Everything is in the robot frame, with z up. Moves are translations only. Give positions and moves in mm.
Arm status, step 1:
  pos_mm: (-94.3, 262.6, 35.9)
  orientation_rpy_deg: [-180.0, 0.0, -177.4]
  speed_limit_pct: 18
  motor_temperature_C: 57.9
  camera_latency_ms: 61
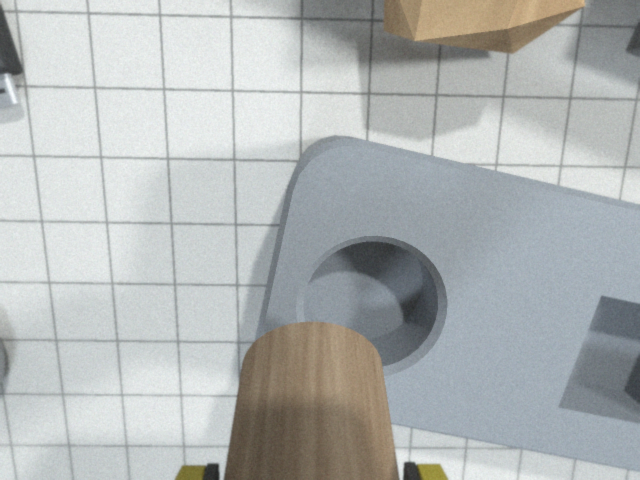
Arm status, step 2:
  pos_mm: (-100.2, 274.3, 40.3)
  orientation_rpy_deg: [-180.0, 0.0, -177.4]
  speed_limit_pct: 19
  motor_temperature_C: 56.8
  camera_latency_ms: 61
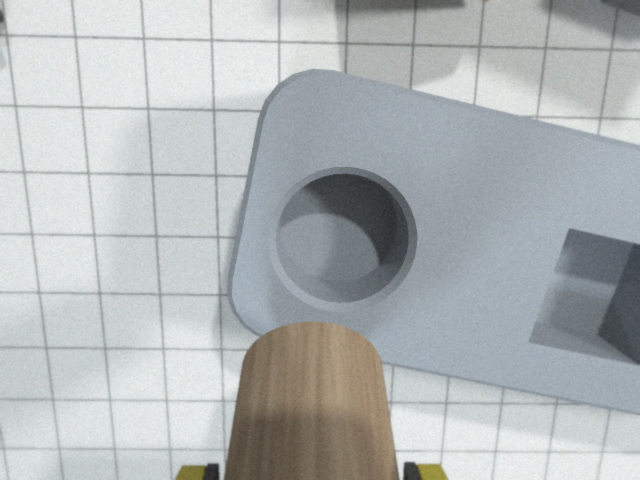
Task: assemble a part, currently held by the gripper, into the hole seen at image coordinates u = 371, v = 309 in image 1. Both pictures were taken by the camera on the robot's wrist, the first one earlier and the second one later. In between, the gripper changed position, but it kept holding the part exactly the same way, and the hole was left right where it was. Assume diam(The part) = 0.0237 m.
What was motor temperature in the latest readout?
56.8 C
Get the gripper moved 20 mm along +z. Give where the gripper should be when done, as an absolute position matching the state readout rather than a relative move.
(-100.2, 274.3, 60.3)
